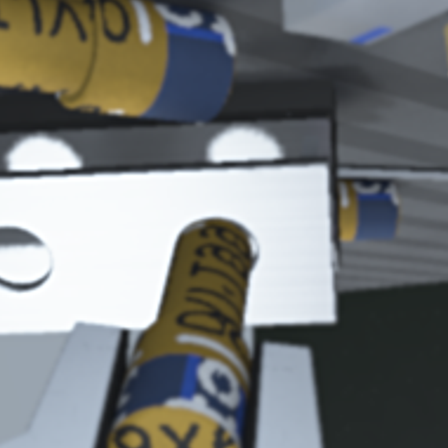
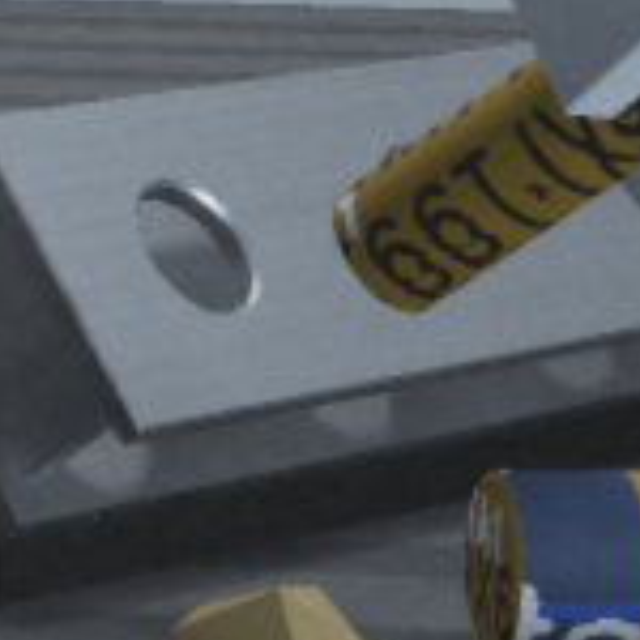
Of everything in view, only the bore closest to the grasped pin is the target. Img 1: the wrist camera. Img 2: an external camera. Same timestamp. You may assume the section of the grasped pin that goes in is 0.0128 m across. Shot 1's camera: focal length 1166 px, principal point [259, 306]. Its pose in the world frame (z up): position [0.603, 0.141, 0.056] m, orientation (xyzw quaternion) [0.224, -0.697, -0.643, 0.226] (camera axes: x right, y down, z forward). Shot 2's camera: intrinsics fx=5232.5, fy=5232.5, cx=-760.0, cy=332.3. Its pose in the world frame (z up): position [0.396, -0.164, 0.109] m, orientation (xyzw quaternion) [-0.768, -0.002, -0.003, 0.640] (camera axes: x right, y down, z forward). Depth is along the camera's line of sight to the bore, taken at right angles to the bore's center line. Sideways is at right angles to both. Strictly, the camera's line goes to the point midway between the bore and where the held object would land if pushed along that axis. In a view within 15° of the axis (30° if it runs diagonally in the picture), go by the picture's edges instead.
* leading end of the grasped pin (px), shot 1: [213, 253]
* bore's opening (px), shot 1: [218, 251]
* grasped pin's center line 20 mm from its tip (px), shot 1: [200, 321]
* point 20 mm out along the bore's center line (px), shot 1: [208, 316]
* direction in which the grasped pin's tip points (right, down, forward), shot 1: [0.06, -0.53, 0.84]
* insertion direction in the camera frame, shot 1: [0.05, -0.57, 0.82]
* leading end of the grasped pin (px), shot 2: [386, 249]
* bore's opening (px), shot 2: [198, 247]
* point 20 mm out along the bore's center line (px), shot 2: [344, 130]
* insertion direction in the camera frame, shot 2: [-0.53, 0.51, 0.68]
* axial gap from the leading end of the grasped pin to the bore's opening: 18.9 mm
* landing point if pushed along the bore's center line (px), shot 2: [245, 357]
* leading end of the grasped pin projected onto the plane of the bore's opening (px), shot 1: [222, 194]
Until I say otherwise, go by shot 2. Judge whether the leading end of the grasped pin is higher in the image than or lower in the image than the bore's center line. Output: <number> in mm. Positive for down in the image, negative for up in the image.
10.5
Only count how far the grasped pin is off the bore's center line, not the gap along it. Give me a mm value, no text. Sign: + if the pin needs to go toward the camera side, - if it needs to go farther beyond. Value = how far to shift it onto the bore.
-5.1
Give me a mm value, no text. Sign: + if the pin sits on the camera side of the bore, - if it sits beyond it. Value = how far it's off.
5.1
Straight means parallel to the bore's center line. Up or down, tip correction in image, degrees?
Down 3°
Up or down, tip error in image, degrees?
Up 3°
